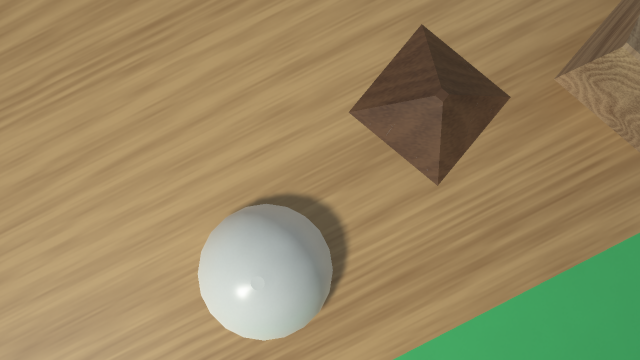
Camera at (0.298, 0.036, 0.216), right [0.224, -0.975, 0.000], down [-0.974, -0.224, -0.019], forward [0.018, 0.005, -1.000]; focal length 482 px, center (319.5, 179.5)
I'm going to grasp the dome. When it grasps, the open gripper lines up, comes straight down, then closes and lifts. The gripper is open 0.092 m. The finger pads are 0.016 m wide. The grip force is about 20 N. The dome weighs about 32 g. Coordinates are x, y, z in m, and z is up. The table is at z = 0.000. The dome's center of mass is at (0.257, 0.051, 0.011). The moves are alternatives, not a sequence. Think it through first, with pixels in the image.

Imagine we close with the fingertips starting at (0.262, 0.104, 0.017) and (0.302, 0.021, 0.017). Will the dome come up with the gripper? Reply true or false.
Open fingertips: (139, 238) and (356, 187)
Their height above the table: 0.017 m
Way in: clear.
The fingers overlap it by 0.005 m from their tips.
They meet a corner or a slope.
That's too steep for friction to hold.
Answer: false

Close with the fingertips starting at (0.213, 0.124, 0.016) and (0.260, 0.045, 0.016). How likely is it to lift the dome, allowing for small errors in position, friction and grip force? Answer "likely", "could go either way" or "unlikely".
Open fingertips: (64, 341) and (277, 274)
Their height above the table: 0.016 m
Way in: a finger hits the dome at (276, 276).
Answer: unlikely
